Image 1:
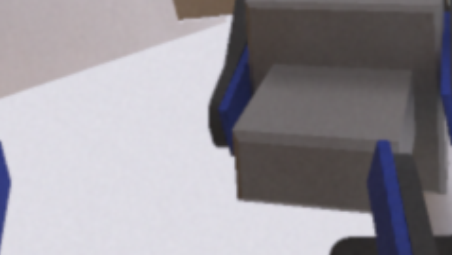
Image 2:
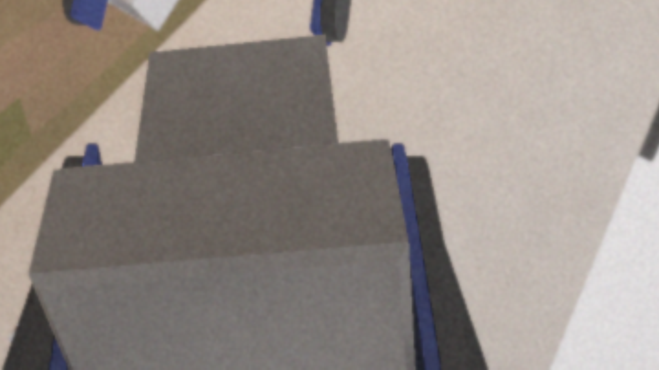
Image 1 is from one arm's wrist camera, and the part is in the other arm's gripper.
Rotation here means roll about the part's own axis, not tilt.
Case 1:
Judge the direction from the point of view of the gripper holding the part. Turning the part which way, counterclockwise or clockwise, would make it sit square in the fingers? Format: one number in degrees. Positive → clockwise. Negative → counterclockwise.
8
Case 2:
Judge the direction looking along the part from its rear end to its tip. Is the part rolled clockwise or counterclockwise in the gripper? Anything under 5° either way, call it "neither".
counterclockwise
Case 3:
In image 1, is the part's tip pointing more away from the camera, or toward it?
toward
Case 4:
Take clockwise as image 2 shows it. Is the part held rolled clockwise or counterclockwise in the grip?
counterclockwise
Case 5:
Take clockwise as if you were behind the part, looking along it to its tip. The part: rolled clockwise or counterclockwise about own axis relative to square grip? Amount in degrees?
8° counterclockwise
